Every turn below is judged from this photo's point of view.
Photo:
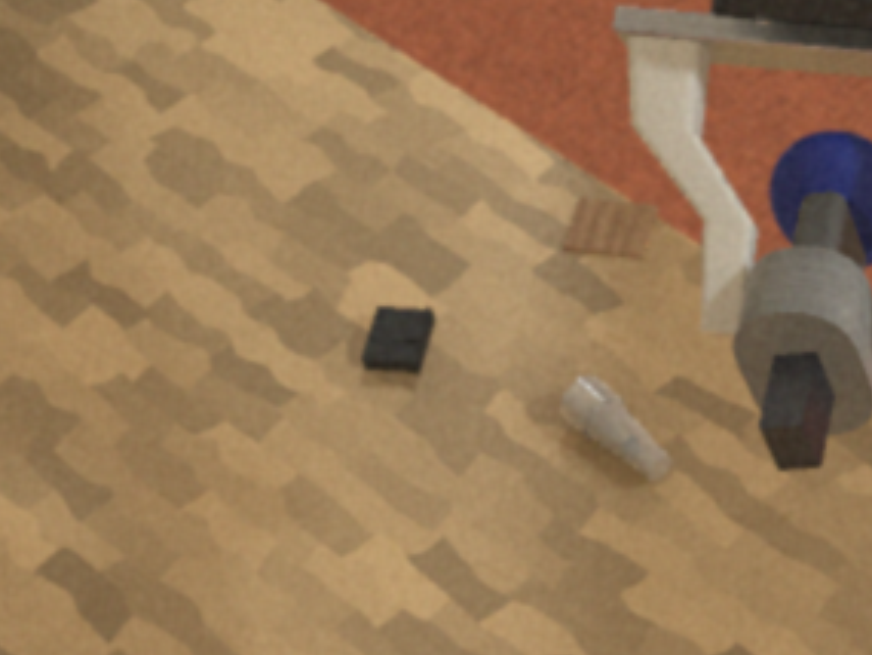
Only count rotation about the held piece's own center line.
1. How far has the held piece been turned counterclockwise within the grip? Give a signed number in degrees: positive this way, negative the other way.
15
